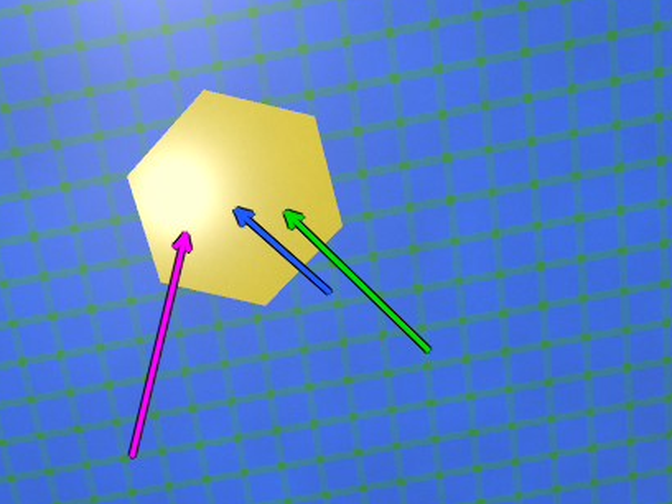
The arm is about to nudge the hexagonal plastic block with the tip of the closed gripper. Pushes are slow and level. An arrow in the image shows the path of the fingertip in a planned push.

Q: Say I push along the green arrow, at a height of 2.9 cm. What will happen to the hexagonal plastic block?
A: It slides, and turns counterclockwise by about 5° (seen from above).
